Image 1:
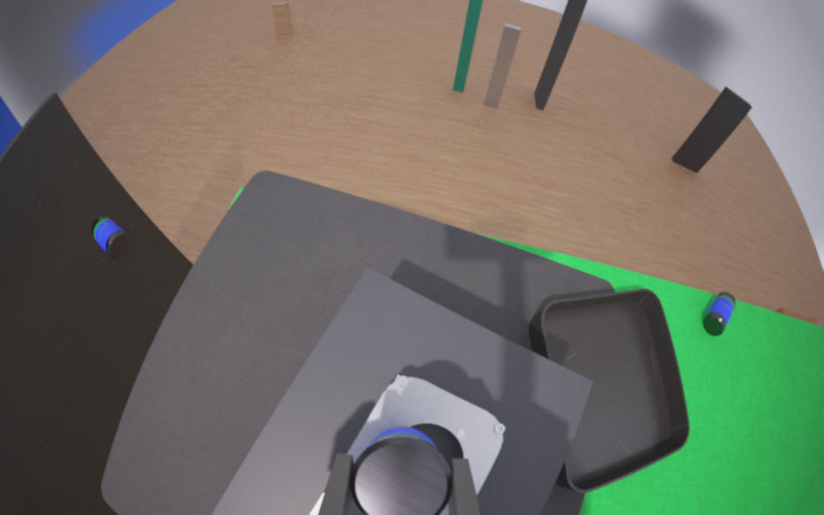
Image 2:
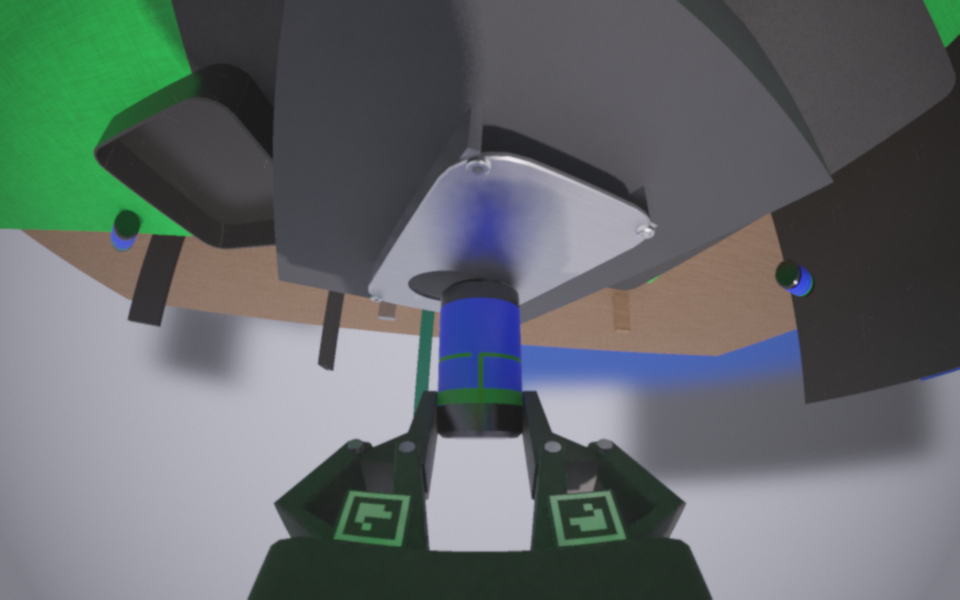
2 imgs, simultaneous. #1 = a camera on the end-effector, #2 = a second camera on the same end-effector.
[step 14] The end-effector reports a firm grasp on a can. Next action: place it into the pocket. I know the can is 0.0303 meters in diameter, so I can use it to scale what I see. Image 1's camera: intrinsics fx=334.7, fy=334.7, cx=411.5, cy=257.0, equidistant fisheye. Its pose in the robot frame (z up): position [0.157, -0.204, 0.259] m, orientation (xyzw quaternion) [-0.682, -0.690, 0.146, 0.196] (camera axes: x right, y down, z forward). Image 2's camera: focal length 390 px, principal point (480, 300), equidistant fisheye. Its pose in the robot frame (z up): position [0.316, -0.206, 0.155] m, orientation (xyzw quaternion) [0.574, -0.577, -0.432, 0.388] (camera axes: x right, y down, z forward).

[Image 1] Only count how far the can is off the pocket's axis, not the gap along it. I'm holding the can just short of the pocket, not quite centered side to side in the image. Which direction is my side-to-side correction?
Rightward.
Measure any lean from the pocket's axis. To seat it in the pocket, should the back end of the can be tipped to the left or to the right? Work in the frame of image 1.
right
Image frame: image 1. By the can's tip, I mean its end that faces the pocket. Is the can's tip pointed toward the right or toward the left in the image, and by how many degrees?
Toward the right, 3°
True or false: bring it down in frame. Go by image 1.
True
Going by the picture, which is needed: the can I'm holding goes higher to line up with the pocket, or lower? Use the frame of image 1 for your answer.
lower
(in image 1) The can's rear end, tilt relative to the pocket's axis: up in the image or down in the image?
down
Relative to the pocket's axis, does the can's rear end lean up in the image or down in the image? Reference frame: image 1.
down
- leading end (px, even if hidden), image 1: (402, 457)
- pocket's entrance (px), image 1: (426, 459)
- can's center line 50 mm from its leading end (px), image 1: (401, 482)
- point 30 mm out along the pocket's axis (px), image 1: (435, 468)
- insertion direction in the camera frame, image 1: [-0.07, 0.47, 0.88]
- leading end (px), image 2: (480, 292)
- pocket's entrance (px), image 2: (452, 288)
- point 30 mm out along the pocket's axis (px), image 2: (447, 365)
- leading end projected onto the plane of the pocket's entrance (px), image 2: (480, 290)
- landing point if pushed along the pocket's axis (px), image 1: (402, 457)
